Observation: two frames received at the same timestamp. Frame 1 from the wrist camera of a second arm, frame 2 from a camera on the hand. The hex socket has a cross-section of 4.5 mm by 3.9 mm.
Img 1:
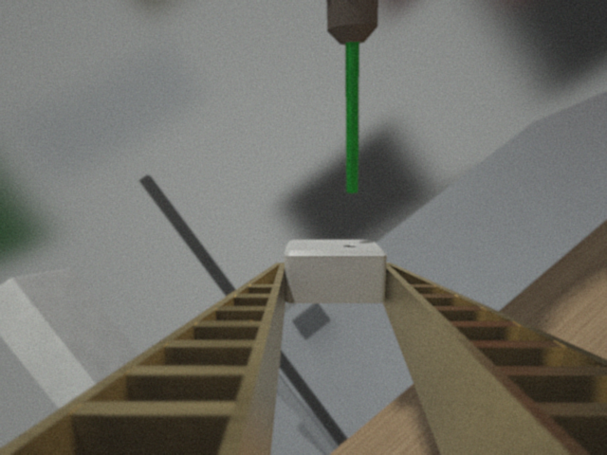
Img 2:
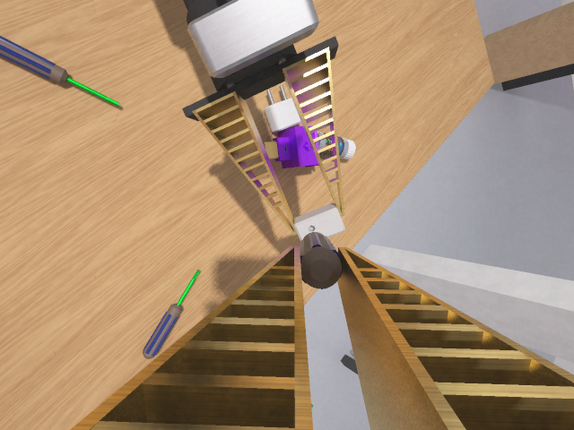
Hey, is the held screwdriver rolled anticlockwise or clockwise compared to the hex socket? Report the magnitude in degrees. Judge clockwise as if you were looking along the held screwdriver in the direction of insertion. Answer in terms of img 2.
Can't tell exactly from this view: probably between 32 deg clockwise and 13 deg anticlockwise. I'd look again from closer, or from another side.

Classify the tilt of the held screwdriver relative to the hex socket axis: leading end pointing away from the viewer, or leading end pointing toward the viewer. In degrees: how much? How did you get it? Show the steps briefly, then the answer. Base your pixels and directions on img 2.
If it were straight, the held screwdriver would be seen about 19° from end-on
It's seen about 6° from end-on
Its back end leans 19 - 6 = 13° toward the viewer, so its leading end points away from the viewer
Answer: Away, 13 deg
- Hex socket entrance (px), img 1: [350, 245]
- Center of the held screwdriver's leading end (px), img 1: [352, 191]
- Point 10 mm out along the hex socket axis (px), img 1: [351, 213]
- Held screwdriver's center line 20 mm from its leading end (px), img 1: [352, 121]
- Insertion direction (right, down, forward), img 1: [0.00, 0.99, 0.17]
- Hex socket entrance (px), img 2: [311, 228]
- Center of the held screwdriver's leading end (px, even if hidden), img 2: [312, 235]
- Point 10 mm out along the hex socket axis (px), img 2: [312, 233]
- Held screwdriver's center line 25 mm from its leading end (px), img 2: [313, 240]
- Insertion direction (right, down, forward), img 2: [0.02, -0.26, 0.97]
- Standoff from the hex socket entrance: 16.8 mm
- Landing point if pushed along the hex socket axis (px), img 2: [310, 227]
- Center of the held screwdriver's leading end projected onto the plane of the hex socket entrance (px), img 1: [351, 246]

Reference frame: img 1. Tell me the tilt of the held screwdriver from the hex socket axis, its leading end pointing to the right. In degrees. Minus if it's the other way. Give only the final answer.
1

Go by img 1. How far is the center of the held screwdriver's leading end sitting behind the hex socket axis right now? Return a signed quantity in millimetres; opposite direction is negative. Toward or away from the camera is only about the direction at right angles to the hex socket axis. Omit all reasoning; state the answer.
-1.2

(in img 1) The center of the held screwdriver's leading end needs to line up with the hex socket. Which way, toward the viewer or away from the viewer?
Away
